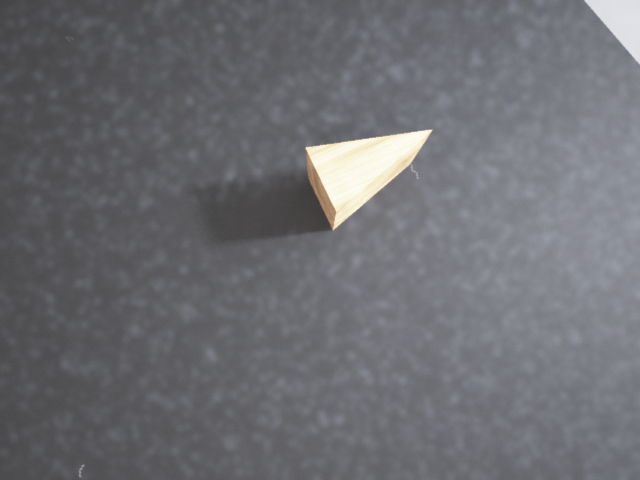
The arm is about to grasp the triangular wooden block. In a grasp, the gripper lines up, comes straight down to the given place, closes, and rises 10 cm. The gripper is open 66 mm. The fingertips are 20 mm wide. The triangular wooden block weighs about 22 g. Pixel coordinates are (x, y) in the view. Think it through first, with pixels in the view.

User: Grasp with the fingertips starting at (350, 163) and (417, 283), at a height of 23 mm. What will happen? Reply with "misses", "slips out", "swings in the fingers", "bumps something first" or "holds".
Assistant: Way in: a finger hits the triangular wooden block at (332, 154).
Answer: bumps something first
